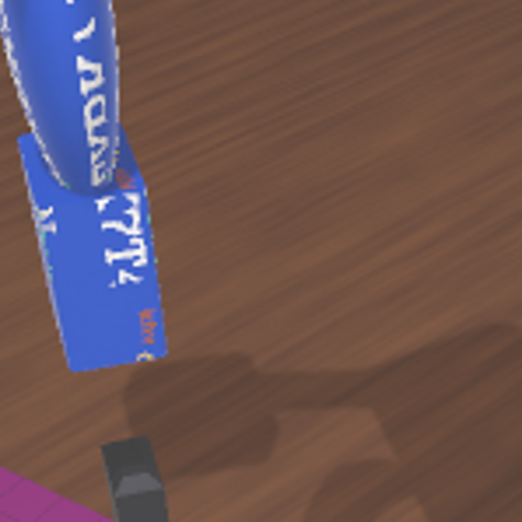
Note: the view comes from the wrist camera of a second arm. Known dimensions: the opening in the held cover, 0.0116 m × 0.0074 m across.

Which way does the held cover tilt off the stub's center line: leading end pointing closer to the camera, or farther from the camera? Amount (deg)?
0.0°
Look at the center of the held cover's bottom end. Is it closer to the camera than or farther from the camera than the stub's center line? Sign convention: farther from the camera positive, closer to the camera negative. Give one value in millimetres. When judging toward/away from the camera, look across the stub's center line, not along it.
0.0
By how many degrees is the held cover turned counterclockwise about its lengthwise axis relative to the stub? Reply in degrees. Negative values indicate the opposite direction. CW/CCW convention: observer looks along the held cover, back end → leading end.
0.0
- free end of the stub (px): (130, 456)
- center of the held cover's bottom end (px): (108, 328)
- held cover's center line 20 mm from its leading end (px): (80, 162)
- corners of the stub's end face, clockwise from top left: (112, 441), (137, 436), (148, 472), (123, 477)
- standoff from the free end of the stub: 19.2 mm
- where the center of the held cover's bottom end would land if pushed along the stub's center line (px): (130, 456)
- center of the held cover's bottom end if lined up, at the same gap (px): (108, 328)
